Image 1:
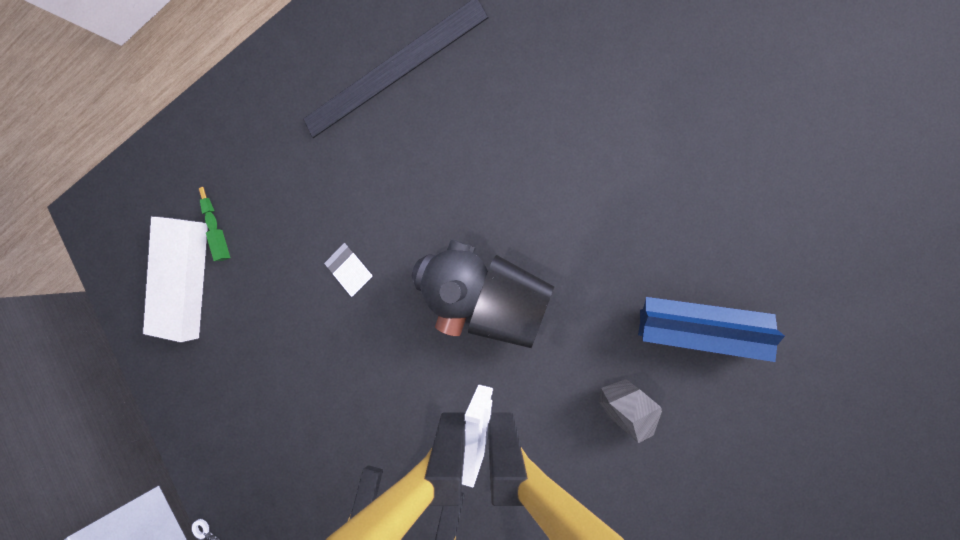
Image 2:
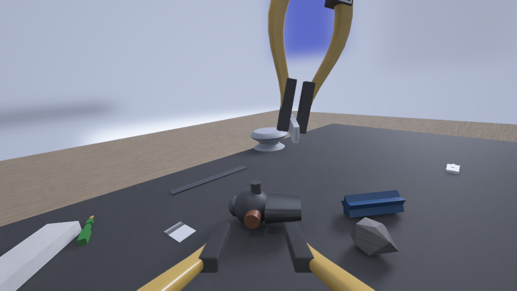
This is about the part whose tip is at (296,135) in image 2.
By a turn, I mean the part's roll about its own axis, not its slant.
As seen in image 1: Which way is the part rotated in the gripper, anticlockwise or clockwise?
clockwise

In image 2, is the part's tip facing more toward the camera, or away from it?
toward
